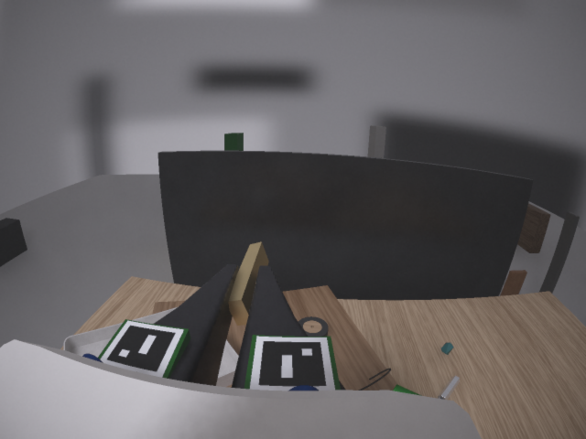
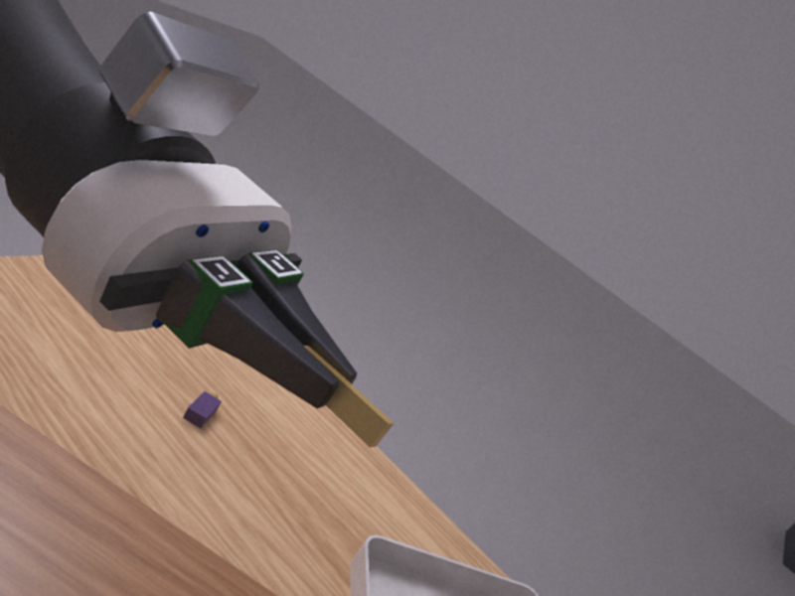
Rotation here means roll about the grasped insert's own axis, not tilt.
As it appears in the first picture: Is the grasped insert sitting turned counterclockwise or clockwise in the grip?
counterclockwise
